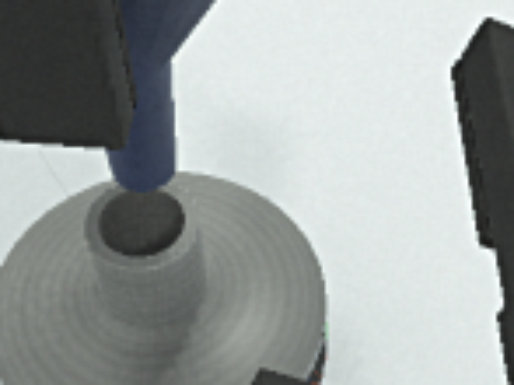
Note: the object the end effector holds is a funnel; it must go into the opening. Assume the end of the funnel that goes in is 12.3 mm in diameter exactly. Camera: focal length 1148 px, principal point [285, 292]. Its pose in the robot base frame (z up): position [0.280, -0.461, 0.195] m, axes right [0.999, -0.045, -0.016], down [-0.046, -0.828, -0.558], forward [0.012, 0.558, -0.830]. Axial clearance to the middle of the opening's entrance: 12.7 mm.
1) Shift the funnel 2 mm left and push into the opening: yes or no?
Yes. It's already straight, so go ahead.
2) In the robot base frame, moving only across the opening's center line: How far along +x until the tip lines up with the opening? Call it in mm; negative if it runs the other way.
-2
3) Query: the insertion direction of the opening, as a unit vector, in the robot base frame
[0.00, 0.00, -1.00]
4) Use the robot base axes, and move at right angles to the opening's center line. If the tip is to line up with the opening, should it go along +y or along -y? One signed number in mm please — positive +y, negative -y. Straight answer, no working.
0
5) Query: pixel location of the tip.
[144, 166]
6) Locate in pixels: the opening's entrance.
[141, 221]
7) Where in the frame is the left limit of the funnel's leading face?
[111, 172]
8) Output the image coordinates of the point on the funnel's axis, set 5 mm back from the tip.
[140, 143]
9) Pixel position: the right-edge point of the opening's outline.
[184, 214]
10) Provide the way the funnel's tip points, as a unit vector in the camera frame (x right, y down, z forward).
[0.01, 0.59, 0.81]
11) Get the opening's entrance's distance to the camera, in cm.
18.4 cm
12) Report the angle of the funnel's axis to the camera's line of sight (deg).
42.7
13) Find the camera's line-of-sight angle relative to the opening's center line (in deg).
38.2
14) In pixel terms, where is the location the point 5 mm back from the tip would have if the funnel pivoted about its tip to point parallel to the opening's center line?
[140, 144]
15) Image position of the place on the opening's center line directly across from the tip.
[131, 169]
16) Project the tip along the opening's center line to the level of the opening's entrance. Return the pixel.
[153, 219]
